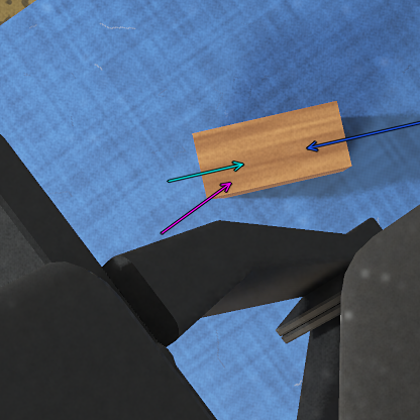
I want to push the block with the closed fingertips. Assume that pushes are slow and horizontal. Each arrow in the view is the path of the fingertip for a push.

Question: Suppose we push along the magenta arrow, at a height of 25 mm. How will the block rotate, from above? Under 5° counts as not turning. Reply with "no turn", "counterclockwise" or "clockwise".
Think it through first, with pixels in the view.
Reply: The push goes from (161, 233) to (230, 183).
In the view, it goes mostly right.
The center of mass is at (274, 154).
The push's line passes through the center of mass.
Pushing right, through the center of mass, slides it with almost no turn.
Answer: no turn
